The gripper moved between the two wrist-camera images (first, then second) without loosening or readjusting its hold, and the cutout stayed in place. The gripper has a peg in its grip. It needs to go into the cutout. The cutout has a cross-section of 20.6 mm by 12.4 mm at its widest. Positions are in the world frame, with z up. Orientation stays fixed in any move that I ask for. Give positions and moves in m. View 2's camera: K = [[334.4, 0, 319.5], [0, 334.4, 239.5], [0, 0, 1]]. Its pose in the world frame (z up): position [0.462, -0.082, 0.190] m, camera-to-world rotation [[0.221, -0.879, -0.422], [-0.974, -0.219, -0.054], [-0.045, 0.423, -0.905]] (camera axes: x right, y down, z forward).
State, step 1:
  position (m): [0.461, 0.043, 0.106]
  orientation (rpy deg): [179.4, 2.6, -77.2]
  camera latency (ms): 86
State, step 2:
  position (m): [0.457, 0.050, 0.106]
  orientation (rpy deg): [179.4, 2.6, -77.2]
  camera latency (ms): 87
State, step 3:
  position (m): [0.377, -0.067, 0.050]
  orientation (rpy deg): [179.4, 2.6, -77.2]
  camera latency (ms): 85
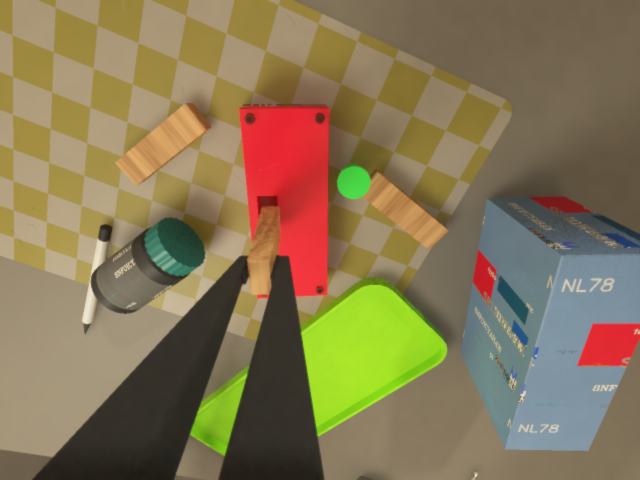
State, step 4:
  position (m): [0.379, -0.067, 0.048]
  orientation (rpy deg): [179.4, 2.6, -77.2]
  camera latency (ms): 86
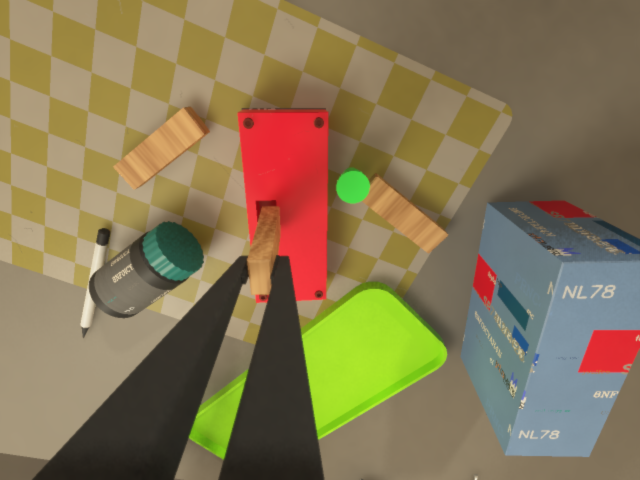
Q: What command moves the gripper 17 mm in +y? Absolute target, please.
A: [0.379, -0.050, 0.048]
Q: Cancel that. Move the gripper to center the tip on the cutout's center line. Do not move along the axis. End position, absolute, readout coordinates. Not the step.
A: [0.380, -0.064, 0.048]
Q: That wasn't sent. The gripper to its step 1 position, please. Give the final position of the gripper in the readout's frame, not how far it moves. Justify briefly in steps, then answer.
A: Now at [0.379, -0.067, 0.048]
Move by [0.082, 0.110, 0.058]
x: 0.379 + 0.082 = 0.461
y: -0.067 + 0.110 = 0.043
z: 0.048 + 0.058 = 0.106
Final answer: [0.461, 0.043, 0.106]
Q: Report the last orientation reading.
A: [179.4, 2.6, -77.2]
